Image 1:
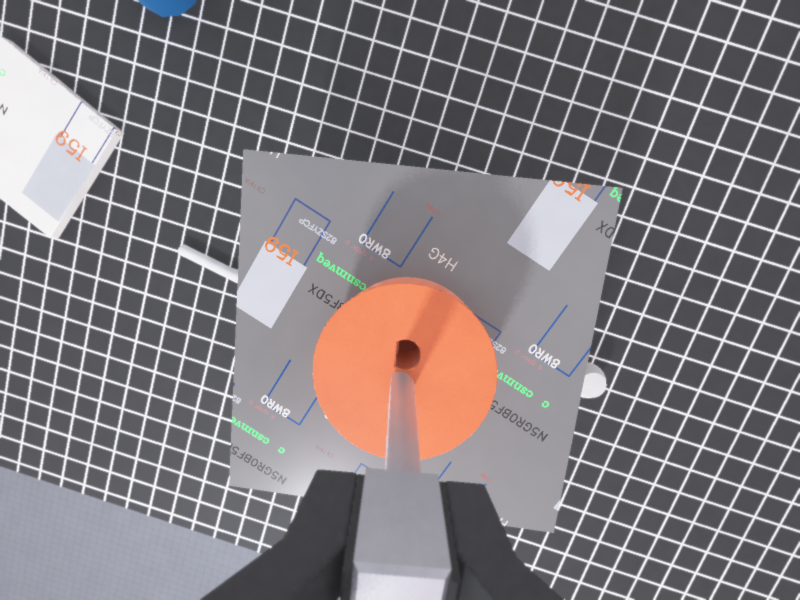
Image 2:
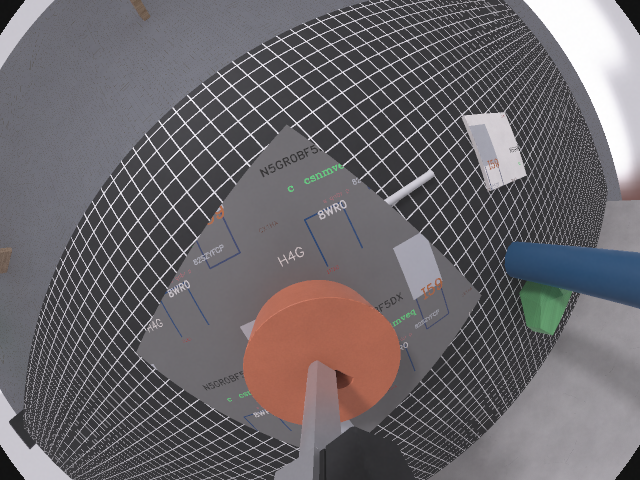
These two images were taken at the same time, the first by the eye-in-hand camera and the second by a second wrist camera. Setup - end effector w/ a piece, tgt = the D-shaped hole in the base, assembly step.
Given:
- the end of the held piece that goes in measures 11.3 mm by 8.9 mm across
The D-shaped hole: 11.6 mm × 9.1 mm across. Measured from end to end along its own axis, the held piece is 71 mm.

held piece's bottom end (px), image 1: [399, 385]
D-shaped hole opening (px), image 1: [405, 354]
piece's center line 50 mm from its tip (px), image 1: [398, 500]
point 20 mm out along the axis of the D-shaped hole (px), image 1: [402, 374]
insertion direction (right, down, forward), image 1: [0.06, -0.14, 0.99]
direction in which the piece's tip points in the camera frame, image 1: [0.00, -0.27, 0.96]
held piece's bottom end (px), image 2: [321, 370]
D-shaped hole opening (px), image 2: [340, 379]
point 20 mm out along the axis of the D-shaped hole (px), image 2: [351, 409]
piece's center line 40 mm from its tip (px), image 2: [321, 444]
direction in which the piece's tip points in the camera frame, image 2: [0.01, -0.03, 1.00]
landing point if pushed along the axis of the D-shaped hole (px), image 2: [321, 368]
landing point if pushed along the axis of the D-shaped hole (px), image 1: [399, 383]
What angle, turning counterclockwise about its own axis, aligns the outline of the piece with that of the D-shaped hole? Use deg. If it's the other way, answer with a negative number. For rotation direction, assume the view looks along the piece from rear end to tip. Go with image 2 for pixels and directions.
0
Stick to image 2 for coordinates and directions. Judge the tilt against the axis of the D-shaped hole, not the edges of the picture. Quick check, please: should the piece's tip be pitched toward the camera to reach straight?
Yes
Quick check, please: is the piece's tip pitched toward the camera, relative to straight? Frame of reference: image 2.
No
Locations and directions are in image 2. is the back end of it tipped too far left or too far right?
left
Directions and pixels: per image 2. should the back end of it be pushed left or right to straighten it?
right
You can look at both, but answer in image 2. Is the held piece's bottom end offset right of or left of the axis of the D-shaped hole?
left
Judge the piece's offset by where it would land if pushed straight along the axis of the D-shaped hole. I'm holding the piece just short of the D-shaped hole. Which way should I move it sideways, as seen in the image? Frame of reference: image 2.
Right.
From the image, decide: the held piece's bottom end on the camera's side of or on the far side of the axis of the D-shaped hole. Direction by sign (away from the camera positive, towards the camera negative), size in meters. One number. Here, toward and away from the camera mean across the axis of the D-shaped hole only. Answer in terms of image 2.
-0.0094
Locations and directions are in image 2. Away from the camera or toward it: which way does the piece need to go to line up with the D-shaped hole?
away
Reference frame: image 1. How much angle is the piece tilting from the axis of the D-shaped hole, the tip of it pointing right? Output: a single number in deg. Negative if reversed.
-4
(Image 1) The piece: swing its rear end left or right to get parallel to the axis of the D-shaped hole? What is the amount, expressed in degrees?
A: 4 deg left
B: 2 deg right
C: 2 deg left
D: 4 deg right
A
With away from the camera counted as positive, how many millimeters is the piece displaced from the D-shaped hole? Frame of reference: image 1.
11.2 mm
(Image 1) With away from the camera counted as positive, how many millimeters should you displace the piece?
-11.2 mm
